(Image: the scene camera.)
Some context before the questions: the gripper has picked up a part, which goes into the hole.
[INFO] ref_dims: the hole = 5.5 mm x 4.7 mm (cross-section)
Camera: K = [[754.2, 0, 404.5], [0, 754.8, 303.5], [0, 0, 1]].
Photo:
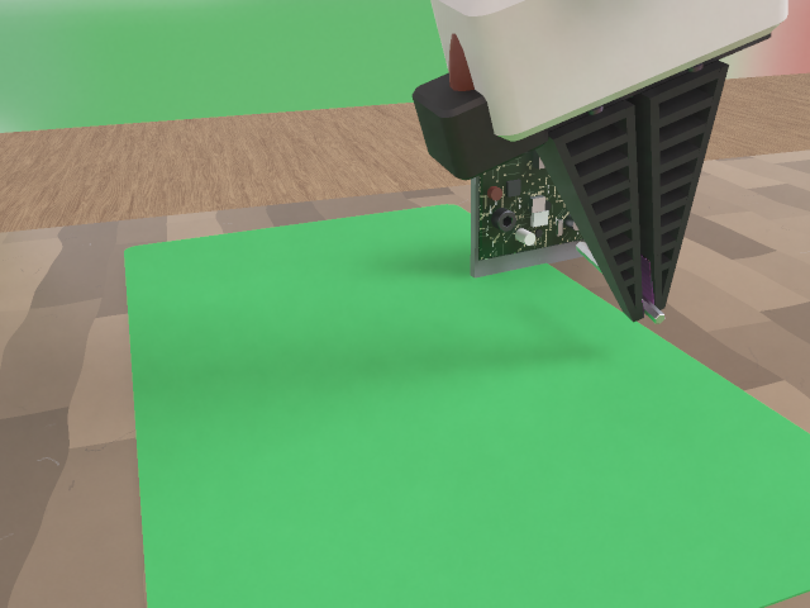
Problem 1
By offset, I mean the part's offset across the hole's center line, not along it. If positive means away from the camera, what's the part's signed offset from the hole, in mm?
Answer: +8.6 mm
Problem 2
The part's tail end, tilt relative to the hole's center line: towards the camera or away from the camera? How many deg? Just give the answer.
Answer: 1.8° towards
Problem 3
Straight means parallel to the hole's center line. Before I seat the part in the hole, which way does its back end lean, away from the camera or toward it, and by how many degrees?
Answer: Toward the camera, by 1.8 degrees.
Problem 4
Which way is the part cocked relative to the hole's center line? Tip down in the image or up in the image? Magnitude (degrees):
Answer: 11.2° up
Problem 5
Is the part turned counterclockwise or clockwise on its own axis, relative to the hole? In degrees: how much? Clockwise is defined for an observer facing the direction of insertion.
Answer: Hard to tell from this view: probably between 12.0° counterclockwise and 50.0° counterclockwise. A closer look or another angle would help.
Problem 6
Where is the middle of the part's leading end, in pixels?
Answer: [579, 245]
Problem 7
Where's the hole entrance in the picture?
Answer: [507, 221]
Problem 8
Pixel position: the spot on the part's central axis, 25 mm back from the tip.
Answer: [609, 272]
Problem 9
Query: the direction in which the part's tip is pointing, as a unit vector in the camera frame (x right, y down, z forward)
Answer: [-0.31, -0.51, 0.80]
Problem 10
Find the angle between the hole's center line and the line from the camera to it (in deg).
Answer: 36.8
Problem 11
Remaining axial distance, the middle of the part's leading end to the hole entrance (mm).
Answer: 44.4 mm
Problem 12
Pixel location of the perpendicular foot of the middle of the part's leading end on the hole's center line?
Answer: [561, 248]
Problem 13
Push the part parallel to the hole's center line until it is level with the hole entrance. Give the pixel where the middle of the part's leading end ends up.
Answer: [524, 219]
